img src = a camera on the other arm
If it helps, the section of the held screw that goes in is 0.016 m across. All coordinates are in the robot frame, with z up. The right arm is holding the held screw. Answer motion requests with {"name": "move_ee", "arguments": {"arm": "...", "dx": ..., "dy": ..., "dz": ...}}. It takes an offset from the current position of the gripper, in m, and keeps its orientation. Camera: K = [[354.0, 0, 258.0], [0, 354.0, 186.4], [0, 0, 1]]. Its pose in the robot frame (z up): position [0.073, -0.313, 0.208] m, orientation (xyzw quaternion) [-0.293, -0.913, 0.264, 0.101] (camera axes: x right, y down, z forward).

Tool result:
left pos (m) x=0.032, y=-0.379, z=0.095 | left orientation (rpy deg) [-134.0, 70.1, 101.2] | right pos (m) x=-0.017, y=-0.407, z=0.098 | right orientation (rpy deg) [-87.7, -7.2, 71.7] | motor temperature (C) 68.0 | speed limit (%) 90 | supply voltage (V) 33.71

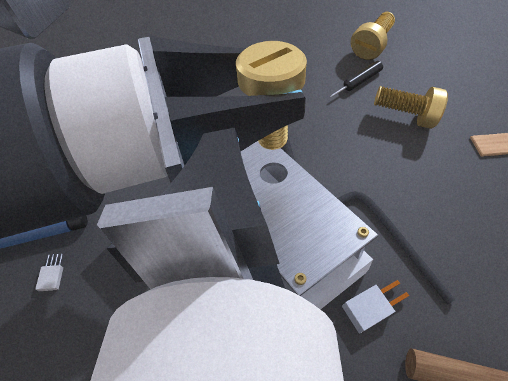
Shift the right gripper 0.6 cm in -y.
{"name": "move_ee", "arguments": {"arm": "right", "dx": 0.000, "dy": -0.006, "dz": 0.000}}
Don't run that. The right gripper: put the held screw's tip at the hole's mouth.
{"name": "move_ee", "arguments": {"arm": "right", "dx": 0.000, "dy": 0.004, "dz": -0.026}}
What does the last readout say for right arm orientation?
[-87.7, -7.2, 71.7]
